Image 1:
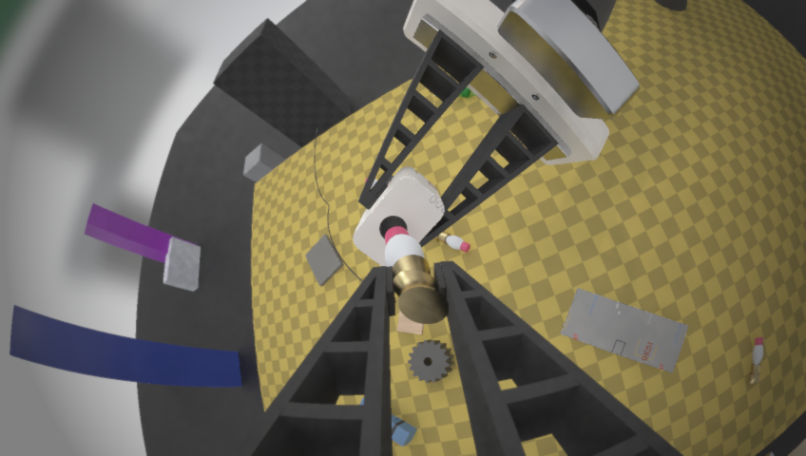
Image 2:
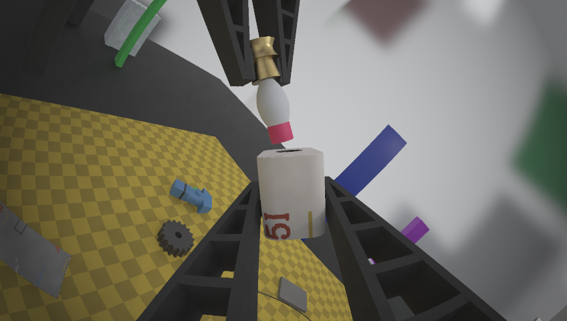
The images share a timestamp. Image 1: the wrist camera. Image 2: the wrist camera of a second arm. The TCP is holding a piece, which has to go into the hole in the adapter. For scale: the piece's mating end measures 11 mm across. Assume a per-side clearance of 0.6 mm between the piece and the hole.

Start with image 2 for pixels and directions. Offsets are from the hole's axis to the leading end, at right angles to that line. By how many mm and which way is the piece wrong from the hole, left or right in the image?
2.6 mm left
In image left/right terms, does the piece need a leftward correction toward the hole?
No
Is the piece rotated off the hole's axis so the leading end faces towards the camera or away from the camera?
Away
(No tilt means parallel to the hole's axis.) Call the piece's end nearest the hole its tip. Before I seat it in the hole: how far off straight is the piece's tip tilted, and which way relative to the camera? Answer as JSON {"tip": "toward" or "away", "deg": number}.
{"tip": "away", "deg": 5}
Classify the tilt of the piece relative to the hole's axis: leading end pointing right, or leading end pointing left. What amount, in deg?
11° right
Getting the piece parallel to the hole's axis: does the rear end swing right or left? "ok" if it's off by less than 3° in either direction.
Right
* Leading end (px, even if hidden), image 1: [396, 237]
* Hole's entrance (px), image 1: [393, 229]
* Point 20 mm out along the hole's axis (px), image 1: [391, 245]
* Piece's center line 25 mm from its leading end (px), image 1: [407, 264]
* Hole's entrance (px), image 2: [288, 150]
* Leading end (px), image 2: [282, 141]
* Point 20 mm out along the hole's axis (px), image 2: [286, 109]
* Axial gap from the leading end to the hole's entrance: 4.9 mm
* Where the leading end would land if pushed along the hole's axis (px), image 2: [283, 151]
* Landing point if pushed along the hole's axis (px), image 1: [397, 233]
